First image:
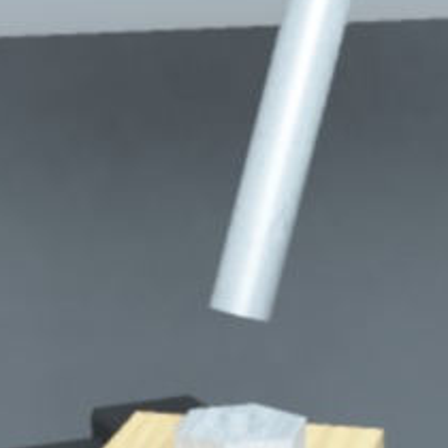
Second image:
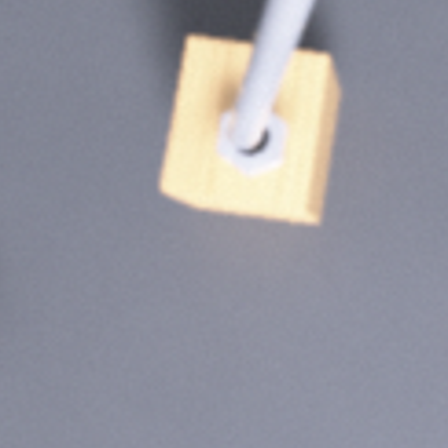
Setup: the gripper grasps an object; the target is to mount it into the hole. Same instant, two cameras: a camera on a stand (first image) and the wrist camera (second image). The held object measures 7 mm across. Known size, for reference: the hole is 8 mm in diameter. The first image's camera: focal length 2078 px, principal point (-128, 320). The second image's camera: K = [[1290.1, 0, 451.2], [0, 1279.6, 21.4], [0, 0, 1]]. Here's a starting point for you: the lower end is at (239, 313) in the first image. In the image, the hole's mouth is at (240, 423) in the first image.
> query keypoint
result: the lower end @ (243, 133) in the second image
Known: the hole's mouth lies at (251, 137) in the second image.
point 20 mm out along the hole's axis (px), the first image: (240, 257)
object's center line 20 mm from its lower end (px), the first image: (282, 144)
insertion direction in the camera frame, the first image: [0.05, 0.97, 0.25]
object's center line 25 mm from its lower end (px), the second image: (259, 88)
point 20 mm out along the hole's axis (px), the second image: (239, 125)
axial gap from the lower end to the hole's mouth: 14 mm
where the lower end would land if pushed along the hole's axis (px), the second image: (250, 141)
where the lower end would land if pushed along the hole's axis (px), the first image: (239, 425)

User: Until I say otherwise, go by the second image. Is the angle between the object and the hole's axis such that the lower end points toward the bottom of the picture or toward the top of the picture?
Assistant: down

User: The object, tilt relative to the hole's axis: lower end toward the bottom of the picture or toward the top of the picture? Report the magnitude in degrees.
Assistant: 13 deg down

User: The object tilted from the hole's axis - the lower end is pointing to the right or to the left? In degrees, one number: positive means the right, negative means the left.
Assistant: -13

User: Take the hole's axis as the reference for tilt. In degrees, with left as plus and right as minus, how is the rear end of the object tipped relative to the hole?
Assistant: -13°
